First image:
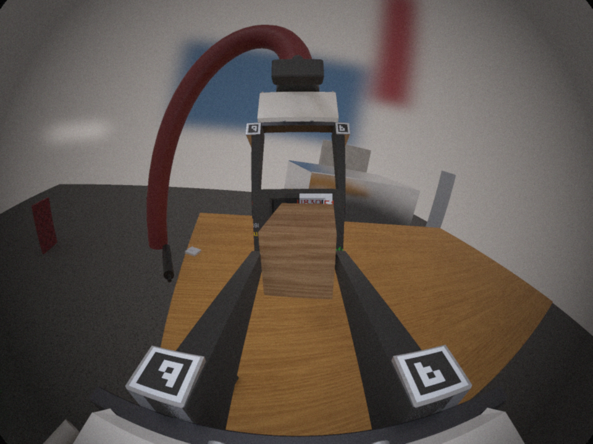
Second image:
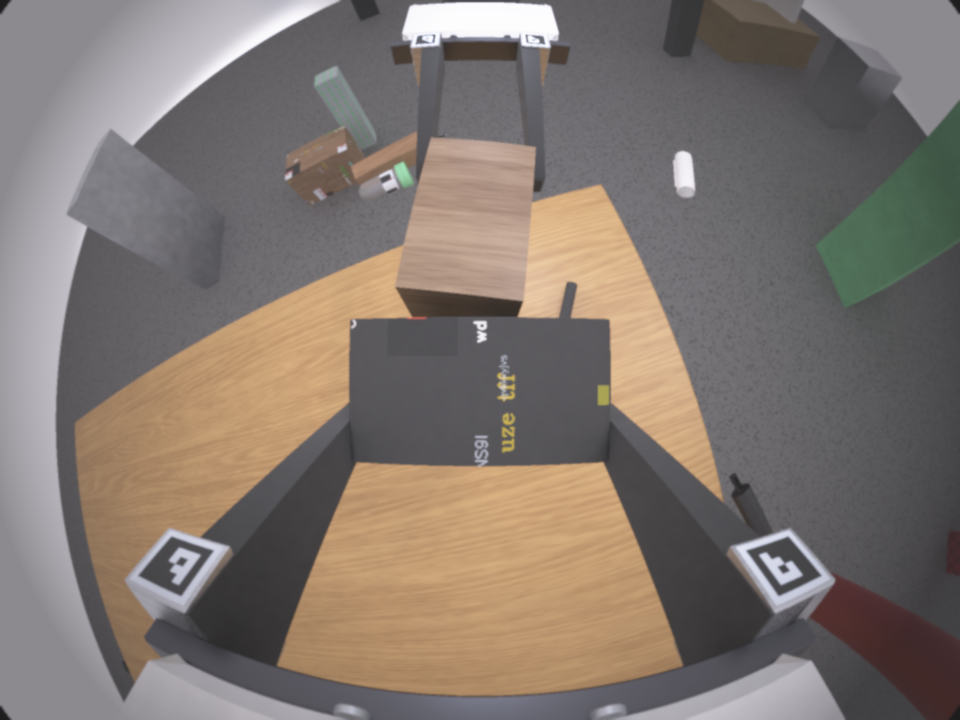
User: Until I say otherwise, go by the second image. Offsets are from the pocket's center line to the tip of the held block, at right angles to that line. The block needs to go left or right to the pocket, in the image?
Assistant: Right
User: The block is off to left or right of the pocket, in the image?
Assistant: Left
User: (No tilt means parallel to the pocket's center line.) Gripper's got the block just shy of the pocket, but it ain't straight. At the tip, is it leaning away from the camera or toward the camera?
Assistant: Toward
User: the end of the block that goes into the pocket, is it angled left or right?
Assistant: left
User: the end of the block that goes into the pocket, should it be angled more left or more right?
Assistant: right
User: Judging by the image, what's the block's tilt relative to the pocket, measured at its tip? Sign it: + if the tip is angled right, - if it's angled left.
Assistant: -7°
